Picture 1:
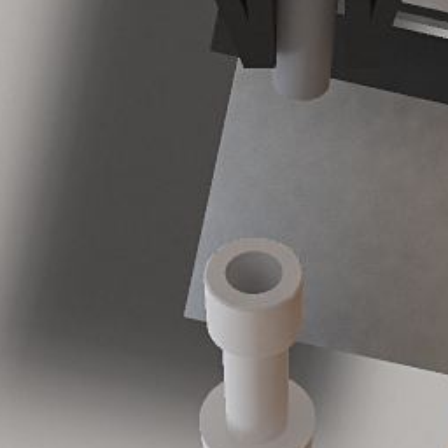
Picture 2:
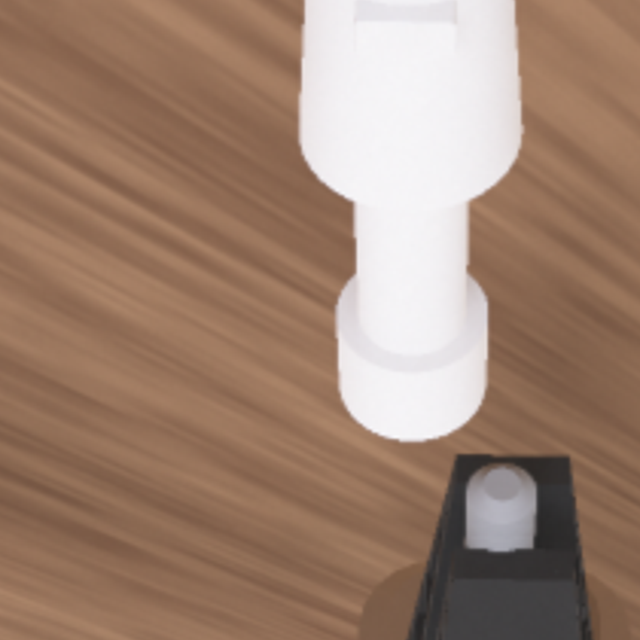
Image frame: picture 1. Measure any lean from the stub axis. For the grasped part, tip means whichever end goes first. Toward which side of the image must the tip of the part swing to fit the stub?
Right
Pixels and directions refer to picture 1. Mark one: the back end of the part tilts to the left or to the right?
right
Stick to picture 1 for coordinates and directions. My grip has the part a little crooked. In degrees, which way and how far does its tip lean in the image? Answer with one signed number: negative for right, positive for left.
3°
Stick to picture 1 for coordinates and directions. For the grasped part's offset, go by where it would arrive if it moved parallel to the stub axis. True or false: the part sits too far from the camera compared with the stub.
False
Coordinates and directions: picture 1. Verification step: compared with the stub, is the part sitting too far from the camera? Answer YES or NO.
NO
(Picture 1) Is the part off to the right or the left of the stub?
It's off to the left.
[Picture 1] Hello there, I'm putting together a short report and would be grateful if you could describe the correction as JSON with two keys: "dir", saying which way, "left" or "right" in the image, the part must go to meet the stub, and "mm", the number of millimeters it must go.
{"dir": "right", "mm": 4}
